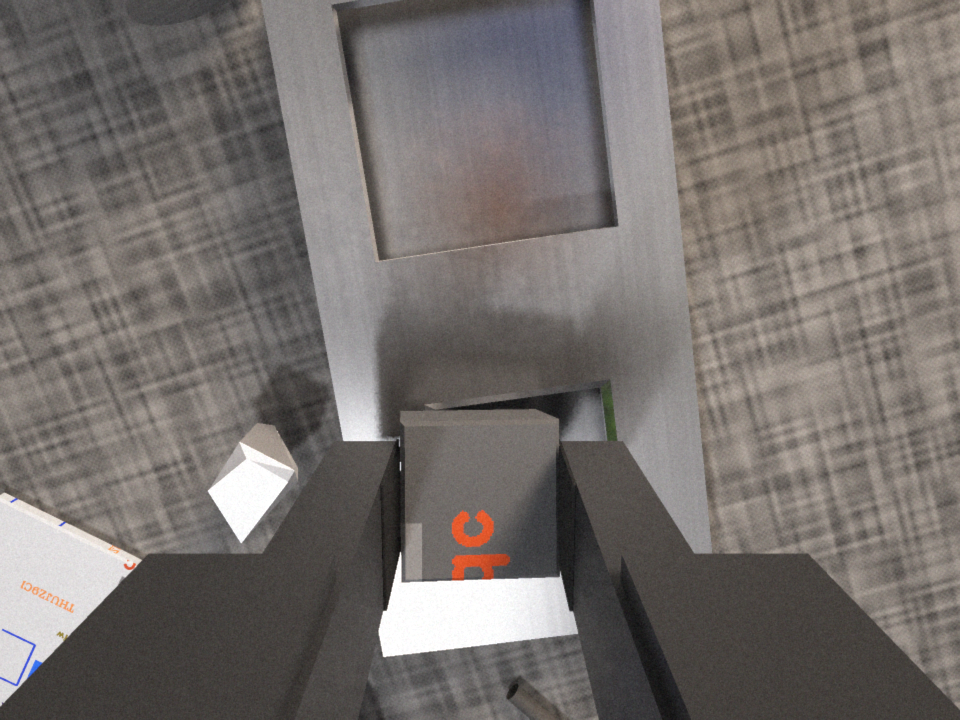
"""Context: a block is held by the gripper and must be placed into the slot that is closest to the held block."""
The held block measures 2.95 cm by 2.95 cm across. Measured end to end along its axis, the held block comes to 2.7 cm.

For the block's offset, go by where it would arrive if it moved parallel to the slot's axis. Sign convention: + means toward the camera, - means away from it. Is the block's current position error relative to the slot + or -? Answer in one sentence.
The error is +.

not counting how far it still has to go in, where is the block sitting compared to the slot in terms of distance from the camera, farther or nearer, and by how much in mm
nearer, 2.3 mm

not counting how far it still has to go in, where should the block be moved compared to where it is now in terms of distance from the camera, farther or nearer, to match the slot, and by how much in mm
farther, 2.3 mm

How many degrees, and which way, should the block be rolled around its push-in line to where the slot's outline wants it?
8° counterclockwise.

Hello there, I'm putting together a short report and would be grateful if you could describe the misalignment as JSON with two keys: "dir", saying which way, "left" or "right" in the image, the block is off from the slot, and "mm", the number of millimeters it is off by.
{"dir": "left", "mm": 13.4}

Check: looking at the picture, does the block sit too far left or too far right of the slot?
Too far left

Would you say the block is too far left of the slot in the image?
Yes

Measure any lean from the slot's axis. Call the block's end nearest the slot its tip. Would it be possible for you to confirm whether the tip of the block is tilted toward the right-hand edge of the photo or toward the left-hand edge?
It is tilted toward the left-hand edge.

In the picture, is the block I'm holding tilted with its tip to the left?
Yes

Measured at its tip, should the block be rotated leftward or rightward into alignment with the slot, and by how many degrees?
Rightward, 7°

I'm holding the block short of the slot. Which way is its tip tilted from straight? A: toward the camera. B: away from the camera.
B
